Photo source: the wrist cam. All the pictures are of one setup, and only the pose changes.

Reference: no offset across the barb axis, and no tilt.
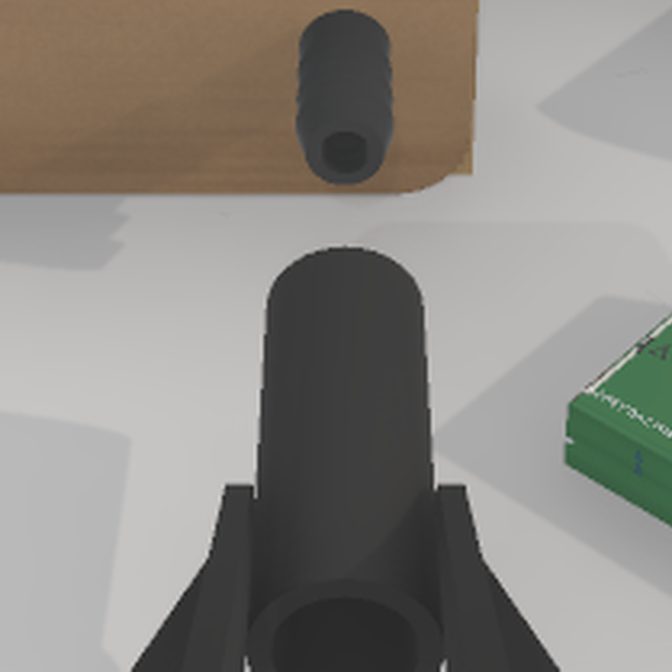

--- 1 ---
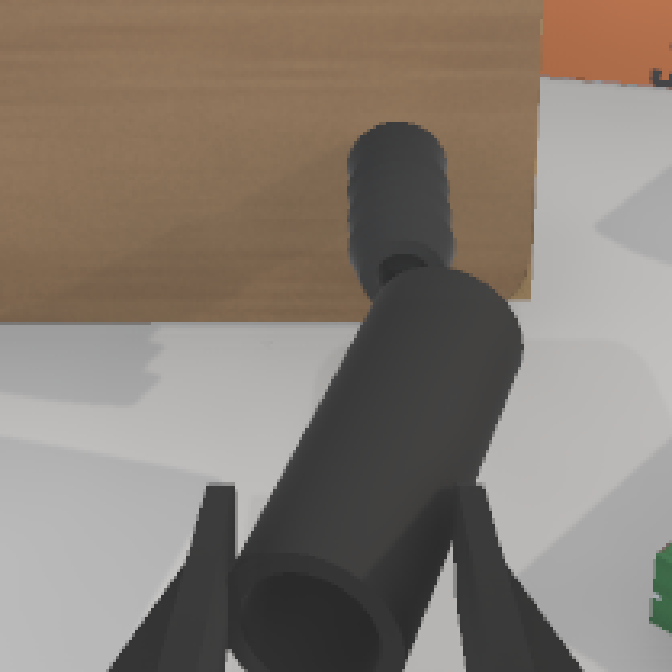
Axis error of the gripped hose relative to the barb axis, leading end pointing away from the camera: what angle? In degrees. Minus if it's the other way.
+2
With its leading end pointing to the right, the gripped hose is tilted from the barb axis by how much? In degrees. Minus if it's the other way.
+18
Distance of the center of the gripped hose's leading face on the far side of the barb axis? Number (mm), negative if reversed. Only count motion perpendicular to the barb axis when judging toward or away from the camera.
+0.4
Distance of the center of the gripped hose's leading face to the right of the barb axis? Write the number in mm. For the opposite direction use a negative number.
+3.9
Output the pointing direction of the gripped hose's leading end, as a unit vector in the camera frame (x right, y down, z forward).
[0.31, -0.36, 0.88]

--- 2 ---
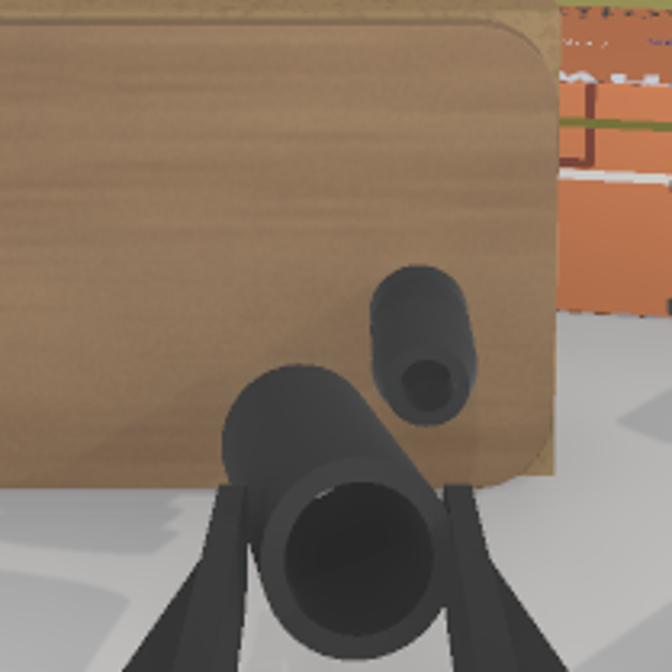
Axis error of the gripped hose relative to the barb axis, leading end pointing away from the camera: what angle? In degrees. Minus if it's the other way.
+11
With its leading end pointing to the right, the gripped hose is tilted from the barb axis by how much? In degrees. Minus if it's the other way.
-8
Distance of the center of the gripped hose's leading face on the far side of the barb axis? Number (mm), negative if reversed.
+2.8
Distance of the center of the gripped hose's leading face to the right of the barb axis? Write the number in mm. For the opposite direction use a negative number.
-13.3
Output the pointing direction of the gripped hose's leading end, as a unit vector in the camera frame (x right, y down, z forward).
[-0.14, 0.07, 0.99]

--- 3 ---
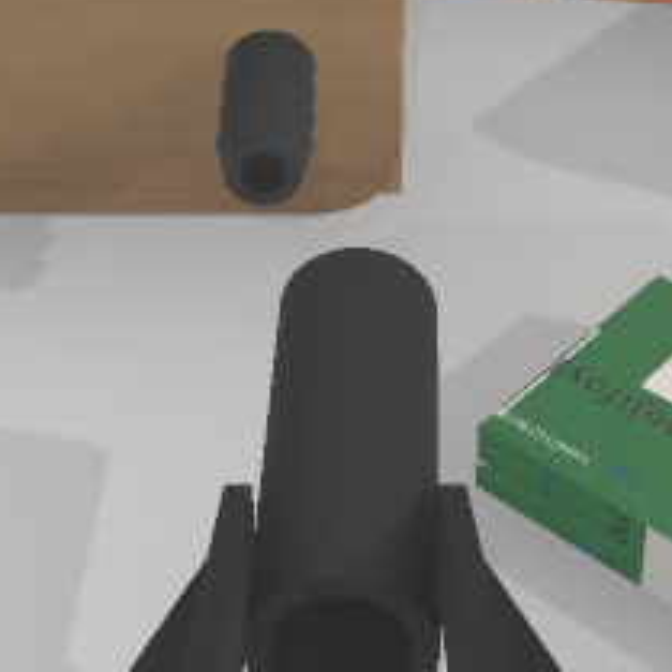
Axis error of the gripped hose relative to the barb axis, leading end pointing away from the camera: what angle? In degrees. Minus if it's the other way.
0
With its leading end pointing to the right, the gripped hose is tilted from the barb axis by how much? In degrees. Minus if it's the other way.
+2
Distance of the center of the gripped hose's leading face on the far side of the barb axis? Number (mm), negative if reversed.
-2.6
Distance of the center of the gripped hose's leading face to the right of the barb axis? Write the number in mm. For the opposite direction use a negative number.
+10.4
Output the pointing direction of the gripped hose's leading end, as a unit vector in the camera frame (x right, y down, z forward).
[0.04, -0.44, 0.90]

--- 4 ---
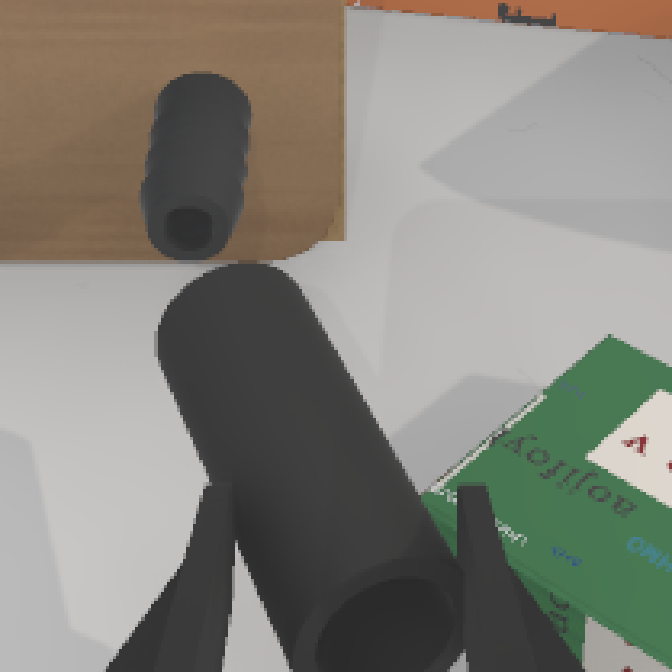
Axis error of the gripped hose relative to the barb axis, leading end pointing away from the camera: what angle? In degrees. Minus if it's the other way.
+5
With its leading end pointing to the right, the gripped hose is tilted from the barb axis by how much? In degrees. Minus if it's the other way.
-20
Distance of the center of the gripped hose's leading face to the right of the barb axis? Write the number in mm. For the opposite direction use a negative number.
+5.4
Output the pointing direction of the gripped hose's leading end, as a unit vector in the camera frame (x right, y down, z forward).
[-0.34, -0.38, 0.86]

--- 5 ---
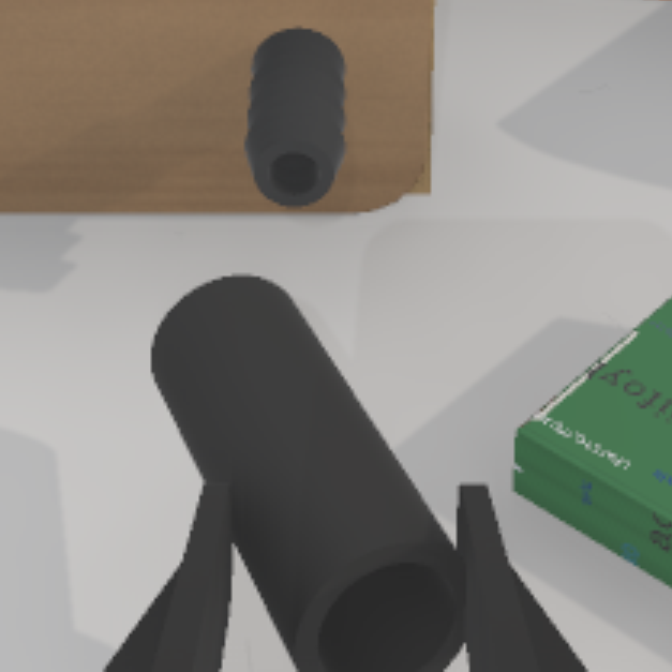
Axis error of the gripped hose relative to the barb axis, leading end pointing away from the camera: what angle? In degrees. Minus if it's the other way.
+8
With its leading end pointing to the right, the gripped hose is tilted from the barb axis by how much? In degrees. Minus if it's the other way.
-21
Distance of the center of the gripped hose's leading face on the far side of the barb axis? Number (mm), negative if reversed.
+2.7
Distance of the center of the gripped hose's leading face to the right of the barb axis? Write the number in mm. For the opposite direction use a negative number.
-5.9
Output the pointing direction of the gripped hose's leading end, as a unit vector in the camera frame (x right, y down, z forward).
[-0.36, -0.32, 0.88]

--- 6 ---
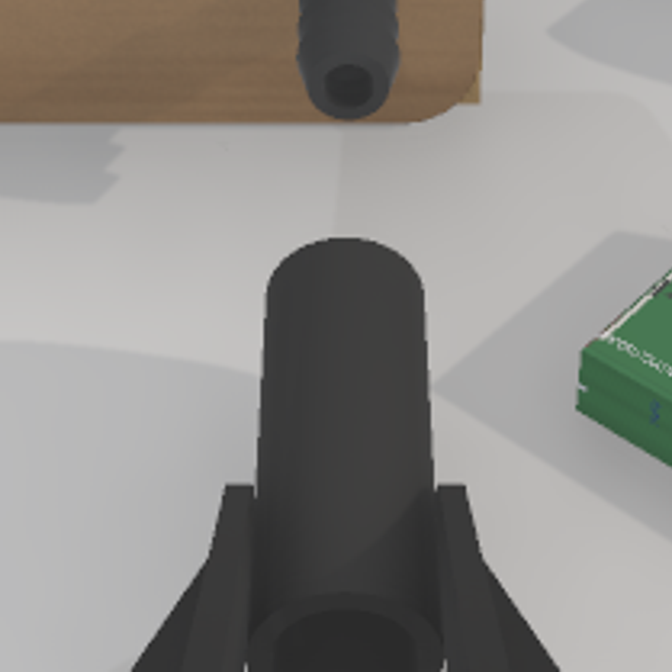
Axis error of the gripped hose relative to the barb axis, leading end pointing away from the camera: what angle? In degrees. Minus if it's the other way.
0
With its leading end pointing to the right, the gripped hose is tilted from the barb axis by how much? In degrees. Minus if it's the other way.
0
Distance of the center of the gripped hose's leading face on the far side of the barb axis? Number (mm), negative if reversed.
+8.6
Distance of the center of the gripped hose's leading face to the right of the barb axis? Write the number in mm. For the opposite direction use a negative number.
-0.4
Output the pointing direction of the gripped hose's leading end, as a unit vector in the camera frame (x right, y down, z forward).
[0.00, -0.50, 0.87]

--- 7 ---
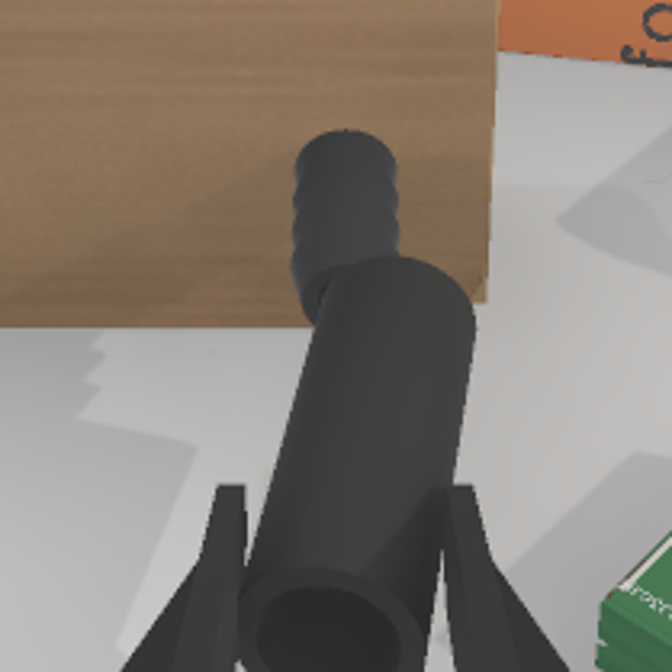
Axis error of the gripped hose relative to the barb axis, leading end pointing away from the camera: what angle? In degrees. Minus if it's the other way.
+2
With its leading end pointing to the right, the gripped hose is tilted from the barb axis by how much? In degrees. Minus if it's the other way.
+9
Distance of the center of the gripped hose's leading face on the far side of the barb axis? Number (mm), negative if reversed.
+1.3
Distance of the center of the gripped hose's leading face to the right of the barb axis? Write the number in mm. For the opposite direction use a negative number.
+5.2
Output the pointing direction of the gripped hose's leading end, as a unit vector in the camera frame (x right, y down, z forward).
[0.16, -0.40, 0.90]
